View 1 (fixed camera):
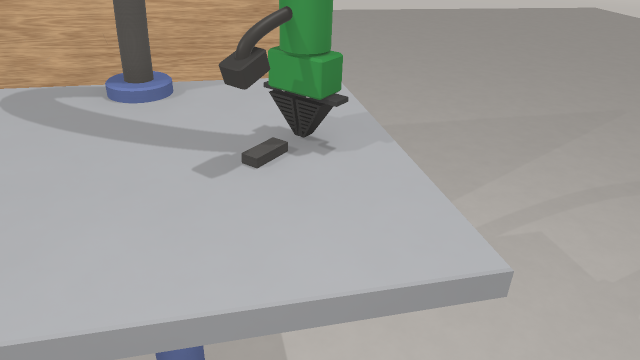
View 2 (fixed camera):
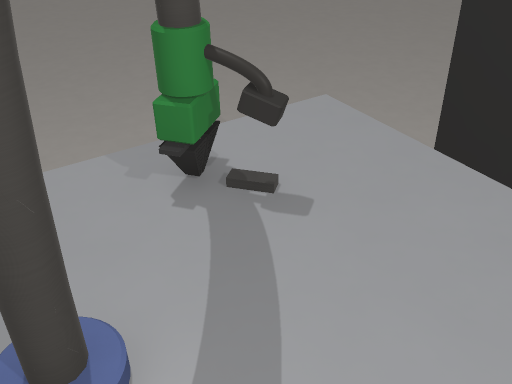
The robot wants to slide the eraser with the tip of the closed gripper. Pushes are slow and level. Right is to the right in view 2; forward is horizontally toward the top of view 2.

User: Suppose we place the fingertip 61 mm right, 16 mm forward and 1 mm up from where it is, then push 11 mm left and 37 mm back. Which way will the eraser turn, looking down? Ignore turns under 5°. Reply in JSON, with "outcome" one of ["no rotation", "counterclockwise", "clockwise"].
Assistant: {"outcome": "counterclockwise"}
